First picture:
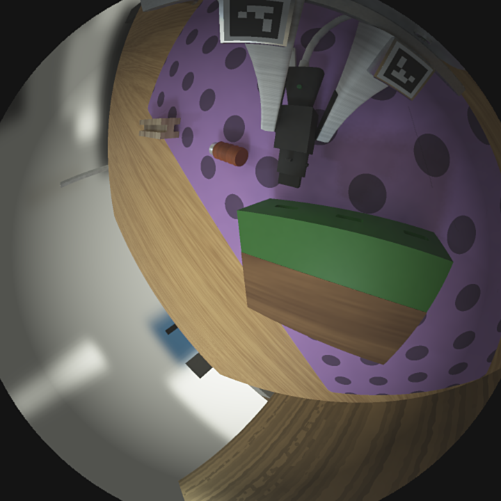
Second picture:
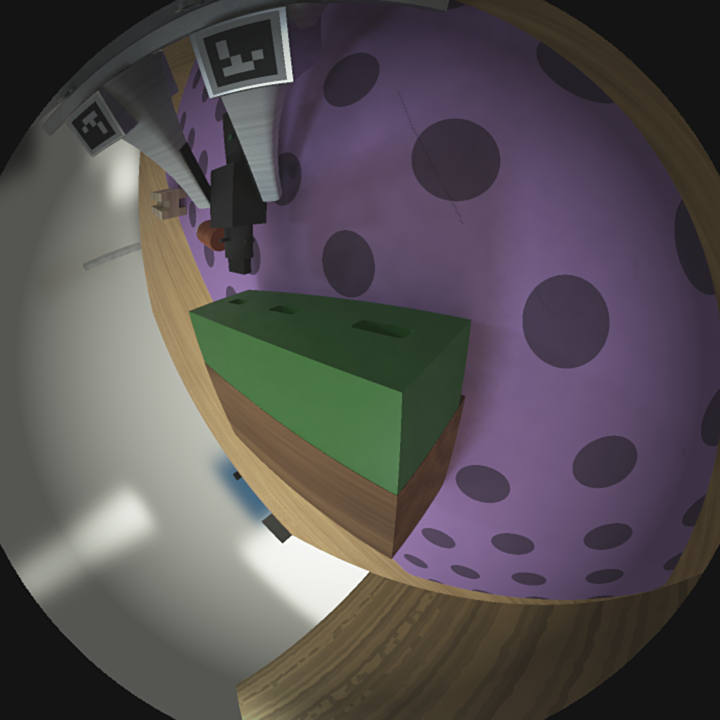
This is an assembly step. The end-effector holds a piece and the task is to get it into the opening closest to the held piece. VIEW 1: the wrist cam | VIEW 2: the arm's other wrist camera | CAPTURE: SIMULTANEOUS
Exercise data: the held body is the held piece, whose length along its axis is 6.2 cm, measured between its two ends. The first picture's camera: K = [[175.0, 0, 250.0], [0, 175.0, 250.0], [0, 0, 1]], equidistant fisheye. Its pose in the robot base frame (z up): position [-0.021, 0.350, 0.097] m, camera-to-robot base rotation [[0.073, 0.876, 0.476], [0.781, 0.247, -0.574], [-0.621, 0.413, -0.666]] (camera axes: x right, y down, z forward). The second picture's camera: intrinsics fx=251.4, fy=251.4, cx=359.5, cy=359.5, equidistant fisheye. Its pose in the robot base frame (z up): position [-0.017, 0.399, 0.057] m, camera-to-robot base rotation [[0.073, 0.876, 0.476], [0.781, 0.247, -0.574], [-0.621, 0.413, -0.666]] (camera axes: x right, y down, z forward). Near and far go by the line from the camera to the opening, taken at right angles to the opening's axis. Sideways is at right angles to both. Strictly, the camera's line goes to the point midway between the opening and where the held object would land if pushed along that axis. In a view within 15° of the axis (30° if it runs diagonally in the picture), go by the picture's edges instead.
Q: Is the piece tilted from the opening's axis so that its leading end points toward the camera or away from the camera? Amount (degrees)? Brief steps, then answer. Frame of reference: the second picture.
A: If it were straight, the piece would be seen about 86° from end-on
It's seen about 77° from end-on
Its rear end leans 86 - 77 = 9° toward the camera, so its leading end points away from the camera
Answer: away, 9°

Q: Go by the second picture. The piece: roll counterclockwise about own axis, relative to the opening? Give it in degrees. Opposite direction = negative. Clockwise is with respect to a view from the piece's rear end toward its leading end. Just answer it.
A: 8

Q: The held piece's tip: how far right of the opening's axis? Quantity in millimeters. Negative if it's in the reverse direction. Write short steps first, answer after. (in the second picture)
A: Leading end at (239, 272), opening at (238, 301)
Gap along the axis ≈ 10.6 mm
Pushed straight in, it lands at (245, 299)
Its miss has a component of 6.9 px right
Scale that way ≈ 2.59 px/mm
Offset = 6.9 / 2.59 = 2.7 mm
Answer: 2.7

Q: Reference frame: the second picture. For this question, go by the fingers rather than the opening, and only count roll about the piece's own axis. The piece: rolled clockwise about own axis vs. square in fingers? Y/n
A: yes

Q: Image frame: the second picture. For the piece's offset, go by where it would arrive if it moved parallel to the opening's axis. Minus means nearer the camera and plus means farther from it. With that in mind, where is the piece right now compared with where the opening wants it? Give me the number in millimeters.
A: +1.4 mm

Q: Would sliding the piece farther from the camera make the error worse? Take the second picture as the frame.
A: Yes
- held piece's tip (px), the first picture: (288, 185)
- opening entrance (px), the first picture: (286, 207)
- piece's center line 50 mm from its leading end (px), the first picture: (301, 90)
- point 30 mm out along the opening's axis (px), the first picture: (284, 146)
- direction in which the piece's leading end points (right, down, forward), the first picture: [-0.09, 0.83, 0.55]
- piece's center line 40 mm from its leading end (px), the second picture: (239, 164)
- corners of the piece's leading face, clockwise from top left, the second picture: (229, 271), (235, 269), (251, 272), (244, 274)
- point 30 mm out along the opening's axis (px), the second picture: (224, 223)
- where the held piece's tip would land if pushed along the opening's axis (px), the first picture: (288, 205)

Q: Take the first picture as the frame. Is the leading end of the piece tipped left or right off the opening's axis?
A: left

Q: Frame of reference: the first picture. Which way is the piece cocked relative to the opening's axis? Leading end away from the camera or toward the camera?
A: away

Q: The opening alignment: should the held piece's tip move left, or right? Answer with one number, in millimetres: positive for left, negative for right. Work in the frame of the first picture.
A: 1.1

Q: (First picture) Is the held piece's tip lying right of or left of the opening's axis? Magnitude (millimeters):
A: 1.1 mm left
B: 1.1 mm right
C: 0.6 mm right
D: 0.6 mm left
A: B
